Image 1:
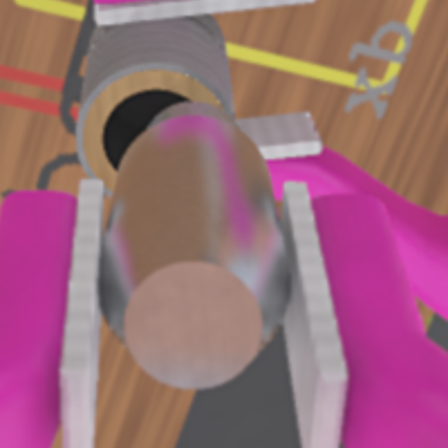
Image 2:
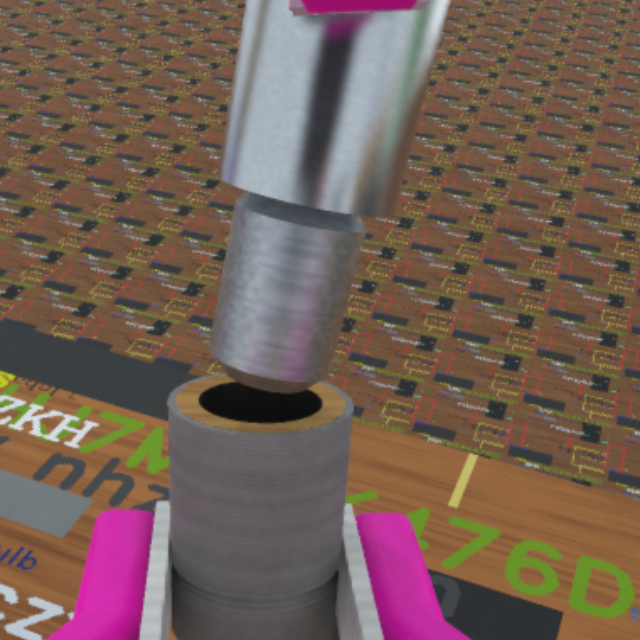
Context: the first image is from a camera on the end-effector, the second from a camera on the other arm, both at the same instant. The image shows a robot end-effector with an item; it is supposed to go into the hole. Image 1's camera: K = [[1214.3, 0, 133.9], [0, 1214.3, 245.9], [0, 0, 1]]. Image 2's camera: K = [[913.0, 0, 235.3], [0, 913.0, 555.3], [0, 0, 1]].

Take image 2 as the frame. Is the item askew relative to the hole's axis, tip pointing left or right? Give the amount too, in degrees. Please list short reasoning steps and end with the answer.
Tip at (265, 376)
20 mm back along its center line: (325, 103)
If it were straight, that would be at (276, 97)
The difference has a component of 49.2 px right
At about 14.44 px/mm, that's 49.2 / 14.44 = 3.4 mm
Its back end leans asin(3.4 / 20) = 10° that way, so its tip points left
Answer: left, 10 degrees
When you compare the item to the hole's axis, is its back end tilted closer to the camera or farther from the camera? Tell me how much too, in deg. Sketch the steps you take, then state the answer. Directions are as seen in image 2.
If it were straight, the item would be seen about 71° from end-on
It's seen about 73° from end-on
Its back end leans 73 - 71 = 2° farther from the camera, so its tip points closer to the camera
Answer: farther, 2 degrees
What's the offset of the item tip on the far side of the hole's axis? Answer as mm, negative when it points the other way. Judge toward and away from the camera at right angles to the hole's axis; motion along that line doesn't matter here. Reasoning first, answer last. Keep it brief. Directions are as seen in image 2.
Image 2: tip at (265, 376), hole at (260, 400)
Image 1: tip at (193, 148), hole at (156, 139)
Let g be the gap along the axis, d the offset away from image 2's camera, and s the offset to the right in image 2
s ≈ 0.4 mm
In image 2 it looks 1.9 mm out along the axis: 0.94 g + 0.34 d = 1.9
In image 1 it looks 3.5 mm across the axis (right is positive): -1.0 d - 0.06 s = 3.5
Solving: g = 3.3 mm, d = -3.5 mm
Answer: -3.5
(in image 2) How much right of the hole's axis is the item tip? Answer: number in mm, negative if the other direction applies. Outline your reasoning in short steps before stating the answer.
Tip at (265, 376), hole at (260, 400)
Gap along the axis ≈ 3.3 mm
Pushed straight in, it lands at (264, 416)
Its miss has a component of 4.3 px right
Scale that way ≈ 11.98 px/mm
Offset = 4.3 / 11.98 = 0.4 mm
Answer: 0.4
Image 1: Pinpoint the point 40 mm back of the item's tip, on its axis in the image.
(193, 310)
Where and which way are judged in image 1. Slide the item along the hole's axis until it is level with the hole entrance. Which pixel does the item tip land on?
(192, 134)
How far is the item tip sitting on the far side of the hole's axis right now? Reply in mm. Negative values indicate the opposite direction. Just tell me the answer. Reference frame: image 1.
-0.4
